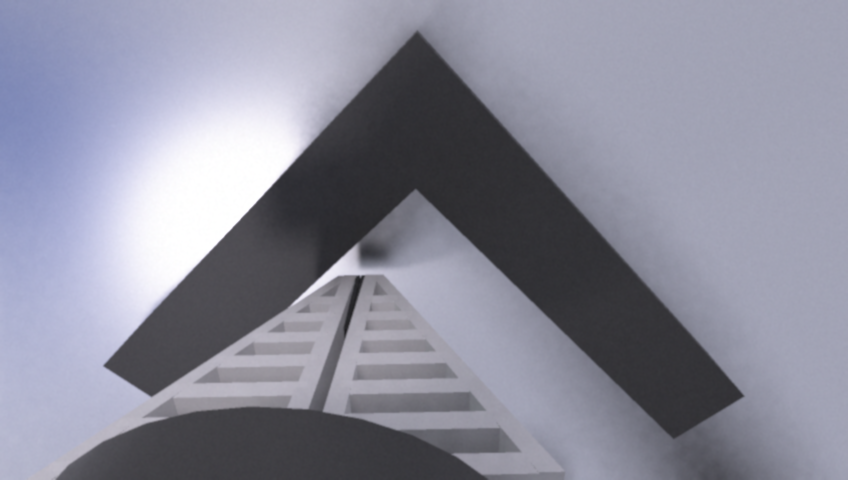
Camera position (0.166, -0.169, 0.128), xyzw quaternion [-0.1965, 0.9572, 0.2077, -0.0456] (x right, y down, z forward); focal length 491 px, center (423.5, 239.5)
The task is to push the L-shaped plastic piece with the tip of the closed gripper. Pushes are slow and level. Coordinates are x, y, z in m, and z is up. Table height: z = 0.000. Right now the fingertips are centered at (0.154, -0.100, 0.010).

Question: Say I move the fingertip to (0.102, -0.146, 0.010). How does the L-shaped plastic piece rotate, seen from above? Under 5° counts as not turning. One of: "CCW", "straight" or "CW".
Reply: straight

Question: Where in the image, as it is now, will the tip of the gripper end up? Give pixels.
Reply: (611, 210)

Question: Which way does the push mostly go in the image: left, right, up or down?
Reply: right
